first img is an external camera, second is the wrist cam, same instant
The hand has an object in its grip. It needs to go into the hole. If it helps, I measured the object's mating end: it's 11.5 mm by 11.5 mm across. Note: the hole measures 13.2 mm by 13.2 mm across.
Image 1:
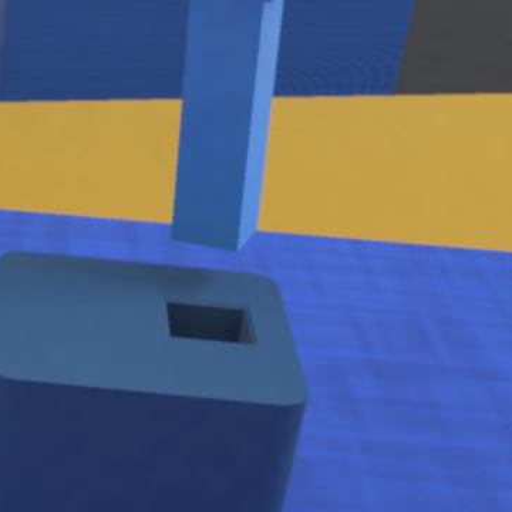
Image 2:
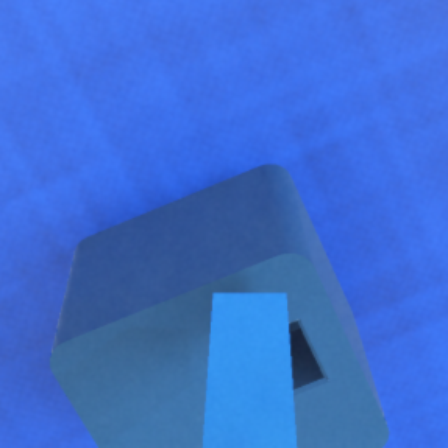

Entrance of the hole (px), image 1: [208, 320]
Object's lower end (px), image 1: [214, 234]
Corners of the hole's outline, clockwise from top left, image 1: [166, 298], [245, 306], [253, 342], [170, 334]
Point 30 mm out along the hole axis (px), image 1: [240, 144]
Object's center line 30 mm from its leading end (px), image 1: [231, 58]
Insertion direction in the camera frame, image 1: [-0.08, 0.86, 0.51]
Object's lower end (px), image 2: [249, 324]
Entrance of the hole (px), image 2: [276, 365]
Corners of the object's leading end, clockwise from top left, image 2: [213, 293], [286, 293], [285, 354], [214, 354]
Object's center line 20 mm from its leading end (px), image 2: [249, 411]
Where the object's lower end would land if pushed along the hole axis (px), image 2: [246, 294]
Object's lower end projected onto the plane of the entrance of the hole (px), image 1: [206, 279]
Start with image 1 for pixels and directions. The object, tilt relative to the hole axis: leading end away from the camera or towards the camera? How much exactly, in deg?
Towards, 0.3 deg
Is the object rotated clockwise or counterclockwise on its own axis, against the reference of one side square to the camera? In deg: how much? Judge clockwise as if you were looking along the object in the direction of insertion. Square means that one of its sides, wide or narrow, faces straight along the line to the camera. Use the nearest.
Clockwise, 15.8 deg
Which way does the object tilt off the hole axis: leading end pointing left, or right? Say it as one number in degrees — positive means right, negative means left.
4.0
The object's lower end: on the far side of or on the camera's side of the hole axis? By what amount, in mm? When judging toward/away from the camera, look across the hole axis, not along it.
Far side, 16 mm
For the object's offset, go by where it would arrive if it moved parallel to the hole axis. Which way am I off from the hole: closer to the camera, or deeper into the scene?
Deeper into the scene.
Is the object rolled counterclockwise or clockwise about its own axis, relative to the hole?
Clockwise
